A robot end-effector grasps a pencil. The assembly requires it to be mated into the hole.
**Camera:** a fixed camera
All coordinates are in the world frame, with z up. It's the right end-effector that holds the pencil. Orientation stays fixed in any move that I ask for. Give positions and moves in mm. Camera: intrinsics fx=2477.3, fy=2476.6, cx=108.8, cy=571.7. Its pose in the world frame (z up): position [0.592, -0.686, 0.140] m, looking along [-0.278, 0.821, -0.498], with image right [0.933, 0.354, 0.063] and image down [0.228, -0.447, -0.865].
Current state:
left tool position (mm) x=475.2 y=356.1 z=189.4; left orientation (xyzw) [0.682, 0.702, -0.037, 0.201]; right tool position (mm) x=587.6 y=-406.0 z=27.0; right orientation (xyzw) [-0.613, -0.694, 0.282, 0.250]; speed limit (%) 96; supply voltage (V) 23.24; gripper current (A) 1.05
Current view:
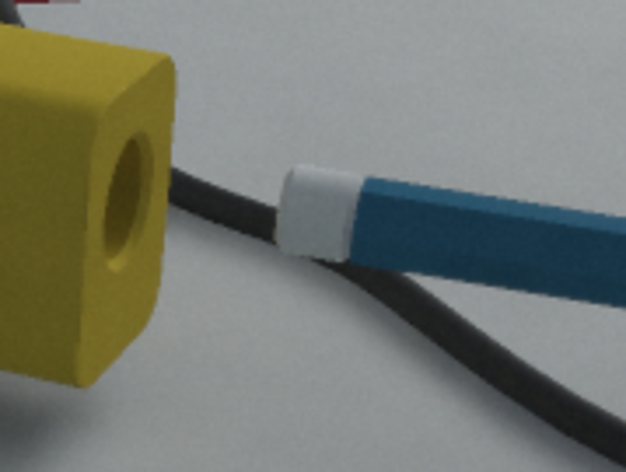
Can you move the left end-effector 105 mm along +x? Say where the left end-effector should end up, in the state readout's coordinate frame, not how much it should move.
x=580.2 y=356.1 z=189.4
